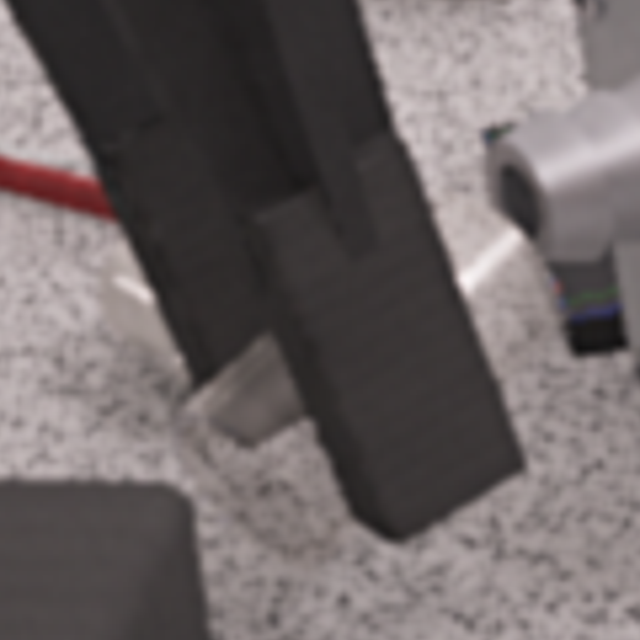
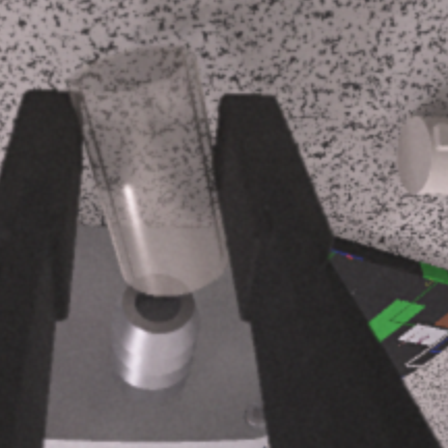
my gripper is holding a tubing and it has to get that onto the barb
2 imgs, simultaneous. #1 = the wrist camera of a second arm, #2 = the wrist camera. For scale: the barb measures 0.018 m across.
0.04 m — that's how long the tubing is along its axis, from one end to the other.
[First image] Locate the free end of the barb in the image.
(518, 201)
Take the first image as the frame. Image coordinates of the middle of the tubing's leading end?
(485, 268)
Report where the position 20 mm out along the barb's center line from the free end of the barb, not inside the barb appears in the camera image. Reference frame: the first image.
(362, 256)
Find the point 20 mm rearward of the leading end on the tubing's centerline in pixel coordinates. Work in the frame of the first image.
(371, 375)
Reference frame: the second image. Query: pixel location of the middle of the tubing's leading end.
(176, 259)
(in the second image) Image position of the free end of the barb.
(158, 302)
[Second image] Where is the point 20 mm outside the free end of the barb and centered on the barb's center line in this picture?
(165, 237)
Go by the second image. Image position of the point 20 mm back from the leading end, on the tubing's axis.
(156, 172)
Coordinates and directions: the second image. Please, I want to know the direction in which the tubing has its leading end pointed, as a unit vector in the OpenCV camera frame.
[0.23, 0.88, 0.41]
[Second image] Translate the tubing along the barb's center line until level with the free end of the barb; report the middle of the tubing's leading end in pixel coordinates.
(174, 271)
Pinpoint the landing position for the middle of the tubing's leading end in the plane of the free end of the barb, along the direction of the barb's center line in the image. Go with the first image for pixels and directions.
(515, 257)
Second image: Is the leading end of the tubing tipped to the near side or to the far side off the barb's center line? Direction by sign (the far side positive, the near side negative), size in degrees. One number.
-13
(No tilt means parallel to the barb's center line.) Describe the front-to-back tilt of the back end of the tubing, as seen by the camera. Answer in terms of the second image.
Leaning away from the camera
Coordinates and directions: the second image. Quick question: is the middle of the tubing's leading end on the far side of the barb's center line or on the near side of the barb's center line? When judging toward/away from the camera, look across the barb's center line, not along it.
far side
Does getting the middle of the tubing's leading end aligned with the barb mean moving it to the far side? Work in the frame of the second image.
no
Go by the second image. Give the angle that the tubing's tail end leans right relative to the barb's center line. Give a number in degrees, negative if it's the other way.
-16
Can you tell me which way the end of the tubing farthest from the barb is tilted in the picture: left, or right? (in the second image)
Left
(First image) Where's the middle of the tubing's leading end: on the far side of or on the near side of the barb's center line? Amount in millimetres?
6.0 mm to the far side
